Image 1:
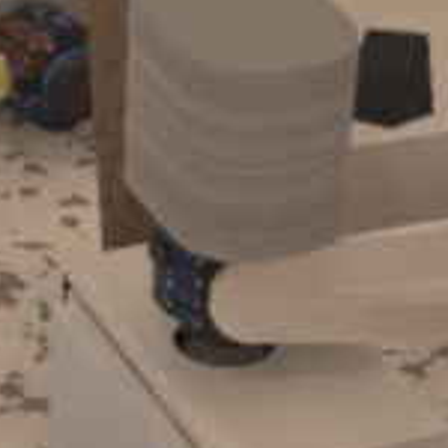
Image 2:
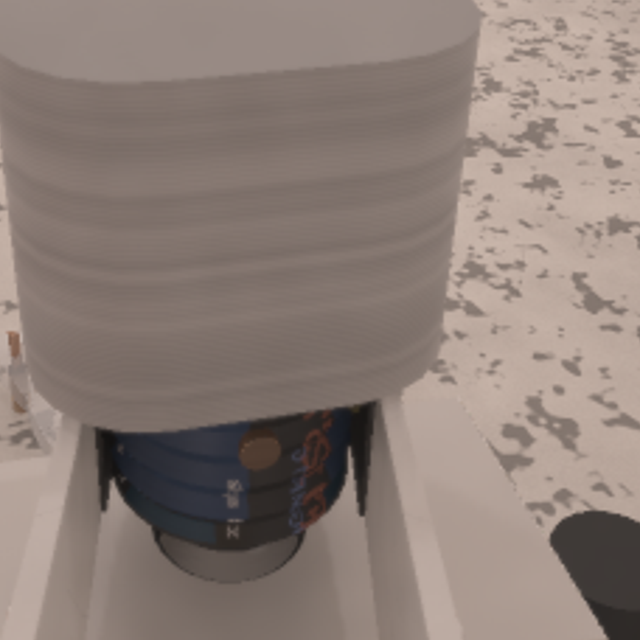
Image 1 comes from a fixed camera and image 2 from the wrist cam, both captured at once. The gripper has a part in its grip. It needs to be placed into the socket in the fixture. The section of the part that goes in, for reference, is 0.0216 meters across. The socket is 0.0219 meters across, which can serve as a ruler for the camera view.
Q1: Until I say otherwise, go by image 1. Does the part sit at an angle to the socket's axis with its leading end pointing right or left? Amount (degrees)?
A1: 0°
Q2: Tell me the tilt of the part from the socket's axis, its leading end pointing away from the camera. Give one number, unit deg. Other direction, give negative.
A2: 0
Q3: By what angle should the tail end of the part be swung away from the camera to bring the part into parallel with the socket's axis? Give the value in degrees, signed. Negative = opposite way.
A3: 0
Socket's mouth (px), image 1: (224, 339)
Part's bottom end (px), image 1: (225, 323)
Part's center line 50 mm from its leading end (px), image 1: (236, 130)
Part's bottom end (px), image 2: (228, 498)
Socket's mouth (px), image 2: (228, 519)
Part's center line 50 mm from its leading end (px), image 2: (230, 216)
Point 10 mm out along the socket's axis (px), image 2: (229, 471)
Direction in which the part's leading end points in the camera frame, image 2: [0.01, 0.87, 0.50]
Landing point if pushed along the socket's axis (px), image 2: (228, 519)
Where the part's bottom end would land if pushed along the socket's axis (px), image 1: (224, 339)
